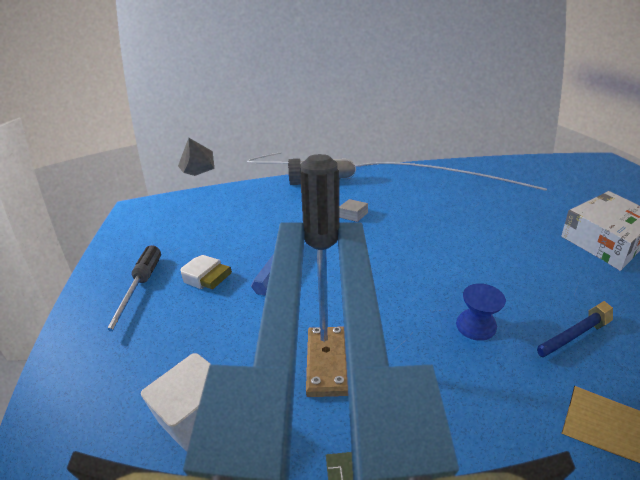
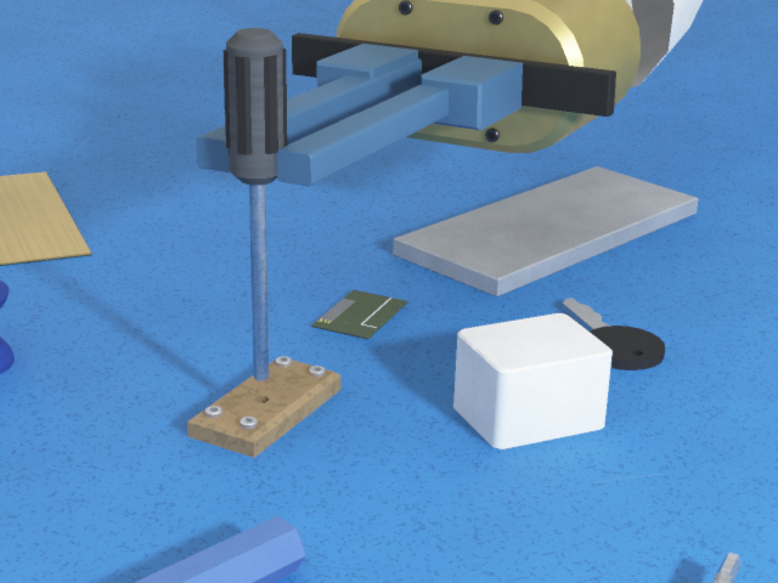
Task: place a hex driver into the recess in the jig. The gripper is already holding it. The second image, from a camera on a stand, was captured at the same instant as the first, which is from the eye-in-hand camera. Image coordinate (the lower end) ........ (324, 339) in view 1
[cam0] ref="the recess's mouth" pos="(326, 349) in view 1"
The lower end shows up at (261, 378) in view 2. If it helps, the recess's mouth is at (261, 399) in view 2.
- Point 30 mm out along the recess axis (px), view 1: (323, 310)
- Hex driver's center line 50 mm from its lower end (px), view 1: (322, 266)
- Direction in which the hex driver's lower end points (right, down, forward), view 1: [0.03, 0.86, 0.50]
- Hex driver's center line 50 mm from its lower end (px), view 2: (258, 220)
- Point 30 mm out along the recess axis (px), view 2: (260, 308)
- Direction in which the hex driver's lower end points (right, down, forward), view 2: [-0.01, 0.92, 0.40]
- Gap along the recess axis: 7.7 mm
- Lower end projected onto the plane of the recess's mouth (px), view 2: (261, 401)
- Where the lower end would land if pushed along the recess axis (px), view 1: (324, 348)

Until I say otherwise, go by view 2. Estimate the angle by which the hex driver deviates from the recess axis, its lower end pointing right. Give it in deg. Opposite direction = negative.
1.0

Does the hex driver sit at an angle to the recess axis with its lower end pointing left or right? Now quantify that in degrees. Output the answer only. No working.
Right, 1.0 degrees

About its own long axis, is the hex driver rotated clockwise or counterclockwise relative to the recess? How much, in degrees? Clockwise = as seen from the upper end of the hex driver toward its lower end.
Unclear from this view: somewhere between 12.0 degrees clockwise and 25.0 degrees counterclockwise. A closer look or another angle would help.

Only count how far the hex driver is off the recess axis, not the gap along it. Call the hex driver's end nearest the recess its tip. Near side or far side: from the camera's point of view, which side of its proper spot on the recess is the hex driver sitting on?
Near side

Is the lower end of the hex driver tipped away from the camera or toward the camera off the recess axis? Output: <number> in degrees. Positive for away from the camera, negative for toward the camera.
-0.6

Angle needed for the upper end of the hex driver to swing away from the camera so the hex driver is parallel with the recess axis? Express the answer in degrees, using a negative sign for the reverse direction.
-0.6

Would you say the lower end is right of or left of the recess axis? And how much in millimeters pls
Right, 0.1 mm
